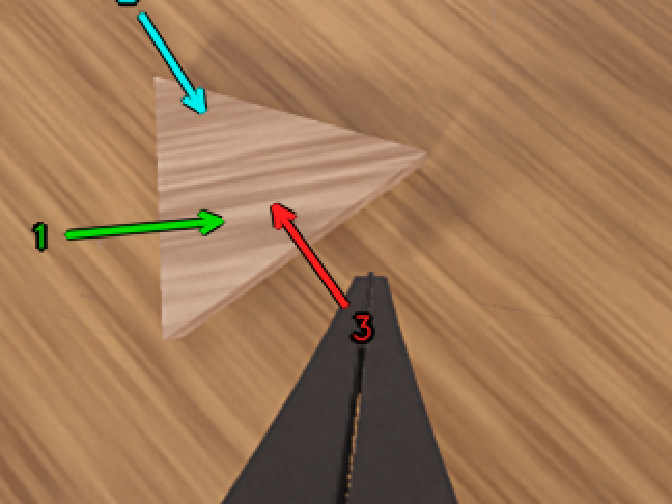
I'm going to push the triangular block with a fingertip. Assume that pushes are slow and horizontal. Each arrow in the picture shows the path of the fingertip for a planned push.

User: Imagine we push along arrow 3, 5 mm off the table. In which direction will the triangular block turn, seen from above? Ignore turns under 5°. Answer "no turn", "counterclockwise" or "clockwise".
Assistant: no turn
